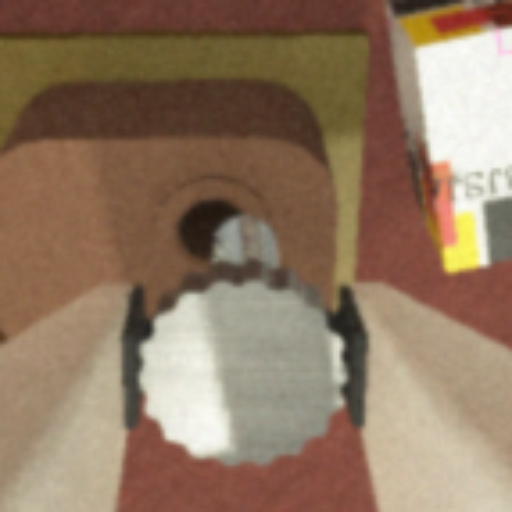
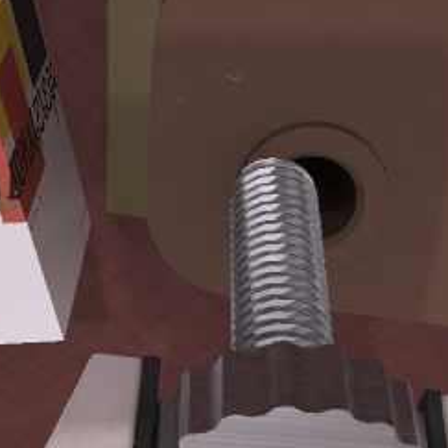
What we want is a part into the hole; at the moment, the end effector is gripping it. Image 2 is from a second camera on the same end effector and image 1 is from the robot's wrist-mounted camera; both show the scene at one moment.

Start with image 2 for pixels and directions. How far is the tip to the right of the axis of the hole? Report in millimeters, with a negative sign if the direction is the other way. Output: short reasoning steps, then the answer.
Tip at [274, 195], hole at [311, 204]
Gap along the axis ≈ 1.4 mm
Pushed straight in, it lands at [273, 188]
Its miss has a component of 36.4 px to the left
Scale that way ≈ 8.58 px/mm
Offset = 36.4 / 8.58 = 4.2 mm
=> -4.2
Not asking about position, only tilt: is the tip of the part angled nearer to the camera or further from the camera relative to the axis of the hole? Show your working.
Tip at [274, 195]
30 mm back along its center line: [284, 393]
If it were straight, that would be at [283, 367]
The difference has a component of 27.2 px further from the camera
At about 8.36 px/mm, that's 27.2 / 8.36 = 3.3 mm
Its tail end leans asin(3.3 / 30) = 6° that way, so its tip points nearer to the camera
=> nearer
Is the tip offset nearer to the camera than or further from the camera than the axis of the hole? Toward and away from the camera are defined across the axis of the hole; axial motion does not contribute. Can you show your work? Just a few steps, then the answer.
Image 2: tip at [274, 195], hole at [311, 204]
Image 1: tip at [244, 244], hole at [214, 233]
Let g be the gap along the axis, d the offset away from image 2's camera, and s the offset to the right in image 2
s ≈ -4.2 mm
In image 2 it looks -1.6 mm out along the axis: 0.49 g + 0.87 d + 0.04 s = -1.6
In image 1 it looks 1.6 mm out along the axis: 0.44 g - 0.86 d + 0.26 s = 1.6
Solving: g = 1.4 mm, d = -2.4 mm
=> nearer
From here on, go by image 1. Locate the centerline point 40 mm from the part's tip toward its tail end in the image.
[242, 368]
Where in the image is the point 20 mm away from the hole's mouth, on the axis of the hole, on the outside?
[212, 298]
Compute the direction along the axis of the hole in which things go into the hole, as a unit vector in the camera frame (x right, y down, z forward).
[0.00, -0.46, 0.89]
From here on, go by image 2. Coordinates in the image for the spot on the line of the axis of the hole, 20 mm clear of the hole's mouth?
[323, 308]
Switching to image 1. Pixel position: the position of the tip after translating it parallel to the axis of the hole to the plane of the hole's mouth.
[244, 240]
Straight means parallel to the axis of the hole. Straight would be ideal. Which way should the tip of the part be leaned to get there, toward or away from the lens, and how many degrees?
Toward the lens, 6°
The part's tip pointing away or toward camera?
away
